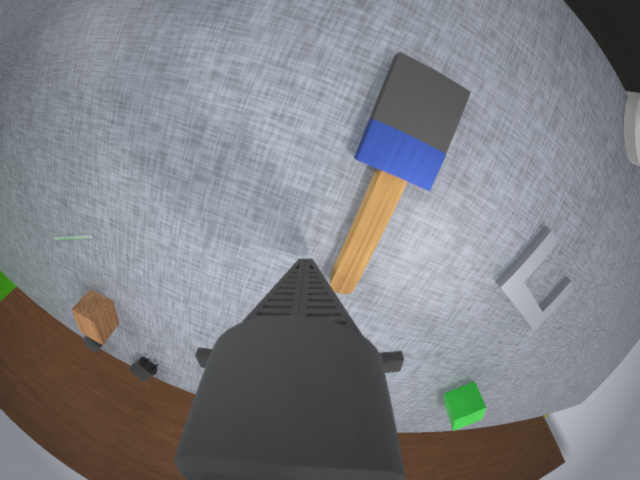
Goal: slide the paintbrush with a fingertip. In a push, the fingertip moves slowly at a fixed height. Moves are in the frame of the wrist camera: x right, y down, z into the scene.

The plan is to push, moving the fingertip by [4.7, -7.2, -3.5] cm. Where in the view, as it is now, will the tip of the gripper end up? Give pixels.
[382, 143]

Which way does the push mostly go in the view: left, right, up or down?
up

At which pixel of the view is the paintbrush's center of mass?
[396, 164]

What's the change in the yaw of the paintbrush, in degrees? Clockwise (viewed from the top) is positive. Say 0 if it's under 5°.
6
